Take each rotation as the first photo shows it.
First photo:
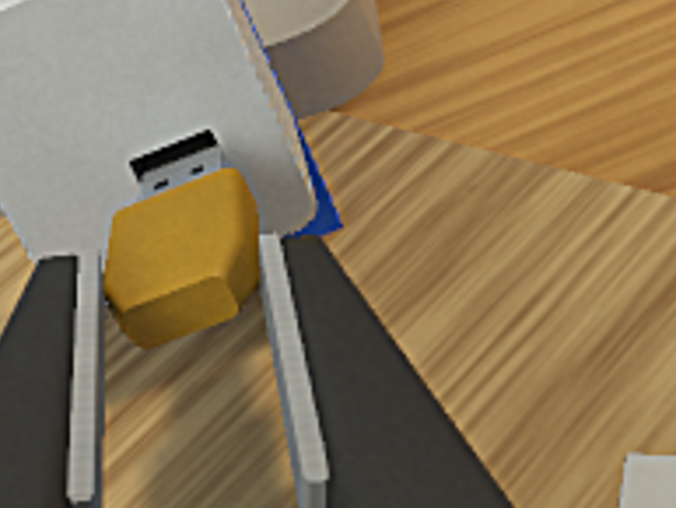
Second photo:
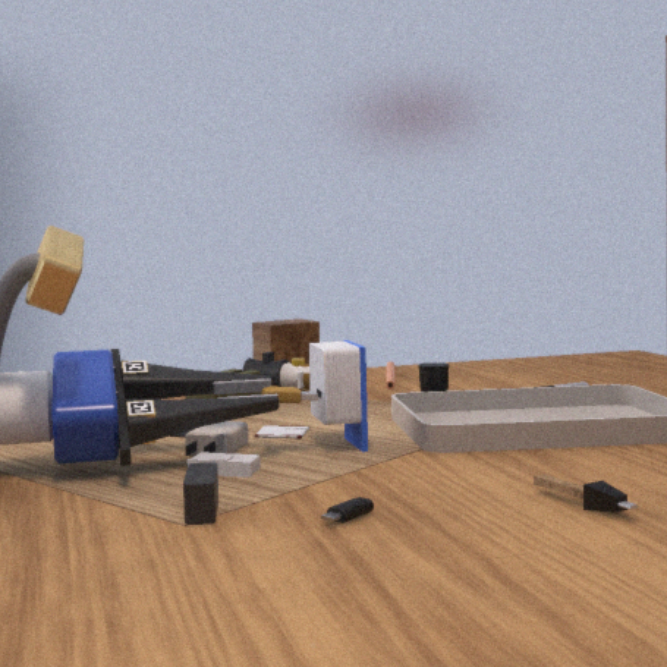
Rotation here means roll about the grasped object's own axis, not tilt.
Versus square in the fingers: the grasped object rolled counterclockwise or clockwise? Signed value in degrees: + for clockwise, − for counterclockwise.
-20.4
